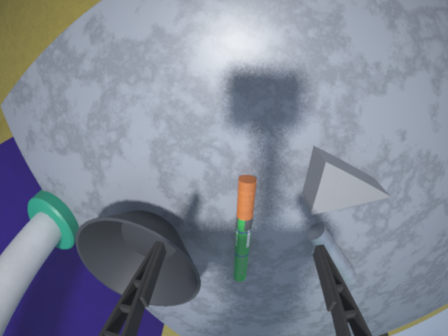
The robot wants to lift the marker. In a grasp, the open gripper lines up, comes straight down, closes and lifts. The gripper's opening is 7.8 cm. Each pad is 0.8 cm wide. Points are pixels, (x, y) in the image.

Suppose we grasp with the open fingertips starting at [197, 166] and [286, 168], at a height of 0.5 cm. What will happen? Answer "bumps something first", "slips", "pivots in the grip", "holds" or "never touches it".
never touches it
